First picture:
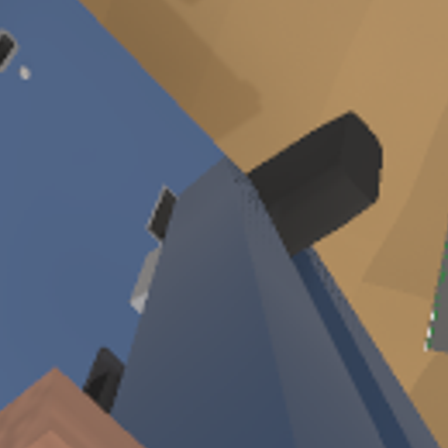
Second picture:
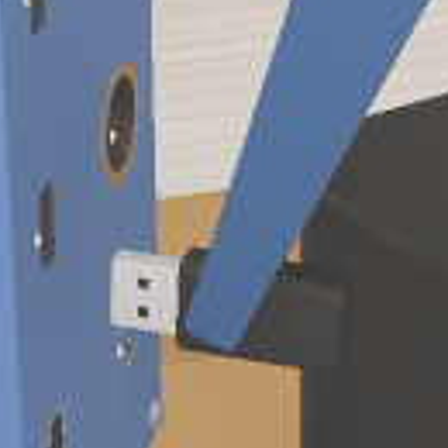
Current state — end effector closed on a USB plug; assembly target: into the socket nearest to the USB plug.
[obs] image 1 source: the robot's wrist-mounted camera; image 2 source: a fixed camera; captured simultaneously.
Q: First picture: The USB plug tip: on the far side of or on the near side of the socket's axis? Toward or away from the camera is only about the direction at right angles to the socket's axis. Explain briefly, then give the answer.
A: The first picture: tip at (147, 287), socket at (103, 390)
The second picture: tip at (114, 286), socket at (47, 226)
Let g be the gap along the axis, d the offset away from the first picture's camera, and s the offset downward in the first picture
s ≈ -10.1 mm
In the first picture it looks 12.7 mm out along the axis: 0.76 g + 0.65 d + 0.02 s = 12.7
In the second picture it looks 8.7 mm across the axis (down is positive): 1.0 d - 0.01 s = 8.7
Solving: g = 9.6 mm, d = 8.6 mm
Answer: far side
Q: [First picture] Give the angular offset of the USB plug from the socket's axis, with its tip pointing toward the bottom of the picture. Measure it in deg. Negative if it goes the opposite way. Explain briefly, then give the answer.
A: Tip at (147, 287)
30 mm back along its center line: (305, 191)
If it were straight, that would be at (303, 196)
The difference has a component of 4.3 px toward the top of the picture
At about 7.42 px/mm, that's 4.3 / 7.42 = 0.6 mm
Its rear end leans asin(0.6 / 30) = 1° that way, so its tip points toward the bottom of the picture
Answer: 1
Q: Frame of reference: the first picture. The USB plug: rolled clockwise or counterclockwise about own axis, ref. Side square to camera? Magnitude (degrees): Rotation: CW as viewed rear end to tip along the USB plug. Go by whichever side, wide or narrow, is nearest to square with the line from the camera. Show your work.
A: Across its tip, its midline runs from (137, 277) to (158, 297)
Square to the camera, that would run from (139, 274) to (155, 300)
So it's rolled about 24° counterclockwise
Answer: counterclockwise, 24°
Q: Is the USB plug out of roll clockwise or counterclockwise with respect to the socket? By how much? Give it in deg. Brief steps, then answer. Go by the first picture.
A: Across its tip, its midline runs from (137, 277) to (158, 297)
Matched to the socket, that would run from (137, 277) to (158, 297)
So it's rolled about 0°
Answer: 0°
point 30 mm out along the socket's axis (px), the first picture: (257, 309)
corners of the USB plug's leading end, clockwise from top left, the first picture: (146, 253), (166, 273), (149, 323), (128, 303)
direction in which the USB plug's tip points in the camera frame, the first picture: [-0.70, 0.48, 0.52]
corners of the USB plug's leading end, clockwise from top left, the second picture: (119, 248), (118, 313), (110, 324), (111, 260)
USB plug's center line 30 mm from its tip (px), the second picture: (288, 314)
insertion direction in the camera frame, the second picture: [-0.96, -0.15, 0.25]
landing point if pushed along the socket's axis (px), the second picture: (59, 280)
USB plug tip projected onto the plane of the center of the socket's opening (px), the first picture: (103, 313)
